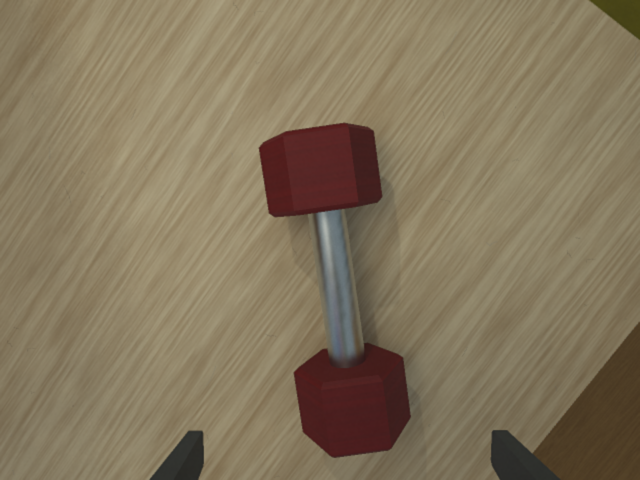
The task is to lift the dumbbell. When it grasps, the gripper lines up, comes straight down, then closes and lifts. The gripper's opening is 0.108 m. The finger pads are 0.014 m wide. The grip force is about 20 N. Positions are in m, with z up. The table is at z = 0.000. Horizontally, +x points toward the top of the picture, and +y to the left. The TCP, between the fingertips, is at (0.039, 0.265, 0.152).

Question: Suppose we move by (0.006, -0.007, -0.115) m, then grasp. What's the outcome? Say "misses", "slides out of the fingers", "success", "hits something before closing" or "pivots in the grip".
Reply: slides out of the fingers
